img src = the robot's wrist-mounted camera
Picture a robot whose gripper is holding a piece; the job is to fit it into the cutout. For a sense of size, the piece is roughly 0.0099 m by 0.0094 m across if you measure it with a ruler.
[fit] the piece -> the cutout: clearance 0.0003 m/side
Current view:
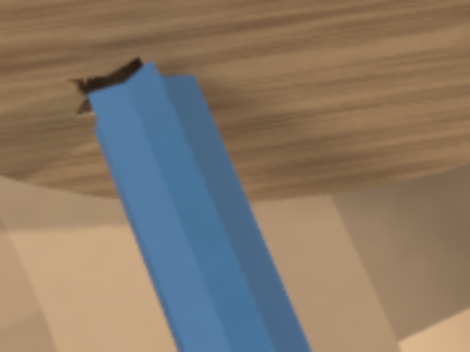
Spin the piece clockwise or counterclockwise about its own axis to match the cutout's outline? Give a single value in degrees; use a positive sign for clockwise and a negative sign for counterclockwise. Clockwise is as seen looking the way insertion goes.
-3

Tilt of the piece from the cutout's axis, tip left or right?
left

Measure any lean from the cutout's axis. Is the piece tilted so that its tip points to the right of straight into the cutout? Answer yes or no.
no

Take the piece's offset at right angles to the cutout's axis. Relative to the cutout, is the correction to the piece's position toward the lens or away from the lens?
Away from the lens

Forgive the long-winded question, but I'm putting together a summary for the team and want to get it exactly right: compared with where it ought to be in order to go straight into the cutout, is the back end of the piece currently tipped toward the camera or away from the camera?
Toward

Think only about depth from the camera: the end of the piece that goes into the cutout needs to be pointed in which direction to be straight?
Toward the camera

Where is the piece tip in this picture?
(135, 92)

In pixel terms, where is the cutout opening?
(124, 91)

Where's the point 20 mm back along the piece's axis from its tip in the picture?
(217, 295)

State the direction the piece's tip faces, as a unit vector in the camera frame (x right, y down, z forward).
[-0.41, -0.71, 0.58]

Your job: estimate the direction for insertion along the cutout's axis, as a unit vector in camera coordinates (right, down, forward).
[-0.16, -0.77, 0.62]

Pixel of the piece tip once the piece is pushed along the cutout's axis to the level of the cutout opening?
(134, 78)
